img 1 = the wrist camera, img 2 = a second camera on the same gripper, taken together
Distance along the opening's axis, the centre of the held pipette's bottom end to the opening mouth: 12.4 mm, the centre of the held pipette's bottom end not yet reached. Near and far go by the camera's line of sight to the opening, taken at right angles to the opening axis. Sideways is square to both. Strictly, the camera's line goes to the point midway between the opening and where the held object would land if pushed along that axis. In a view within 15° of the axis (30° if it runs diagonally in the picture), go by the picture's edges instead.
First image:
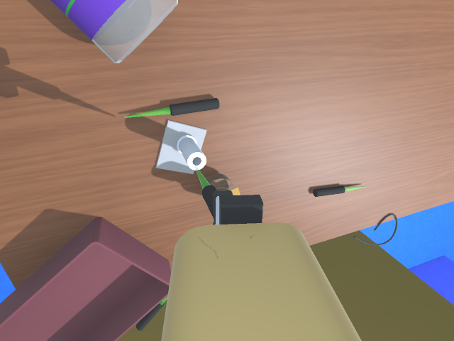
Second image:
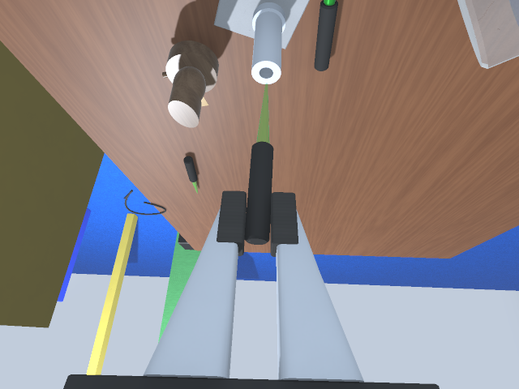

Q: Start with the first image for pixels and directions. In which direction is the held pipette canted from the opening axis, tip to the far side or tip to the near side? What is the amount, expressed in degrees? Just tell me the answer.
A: 0°
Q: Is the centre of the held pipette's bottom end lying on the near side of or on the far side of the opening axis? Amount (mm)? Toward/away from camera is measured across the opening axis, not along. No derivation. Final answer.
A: 2 mm to the near side
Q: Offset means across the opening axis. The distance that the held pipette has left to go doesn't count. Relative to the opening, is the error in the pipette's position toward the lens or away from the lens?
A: Toward the lens
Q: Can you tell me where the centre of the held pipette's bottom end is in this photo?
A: [195, 166]
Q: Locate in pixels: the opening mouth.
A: [196, 161]
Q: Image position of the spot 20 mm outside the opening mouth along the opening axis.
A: [202, 170]
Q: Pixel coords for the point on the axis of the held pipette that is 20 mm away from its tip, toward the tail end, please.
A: [201, 177]
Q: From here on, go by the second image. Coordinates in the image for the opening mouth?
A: [266, 73]
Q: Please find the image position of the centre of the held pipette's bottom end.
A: [266, 83]
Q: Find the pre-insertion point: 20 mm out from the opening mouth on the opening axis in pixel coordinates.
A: [264, 100]
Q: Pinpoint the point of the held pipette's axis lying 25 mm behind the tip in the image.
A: [264, 120]
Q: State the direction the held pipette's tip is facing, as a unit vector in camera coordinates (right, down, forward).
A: [0.06, -0.90, 0.44]
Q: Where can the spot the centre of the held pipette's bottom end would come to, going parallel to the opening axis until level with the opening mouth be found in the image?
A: [267, 67]
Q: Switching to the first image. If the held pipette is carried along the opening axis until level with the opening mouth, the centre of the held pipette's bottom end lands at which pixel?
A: [192, 161]
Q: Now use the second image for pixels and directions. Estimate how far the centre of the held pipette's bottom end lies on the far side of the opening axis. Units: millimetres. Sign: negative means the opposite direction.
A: -4
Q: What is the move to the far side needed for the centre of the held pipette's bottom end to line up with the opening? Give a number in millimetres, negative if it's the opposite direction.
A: 4
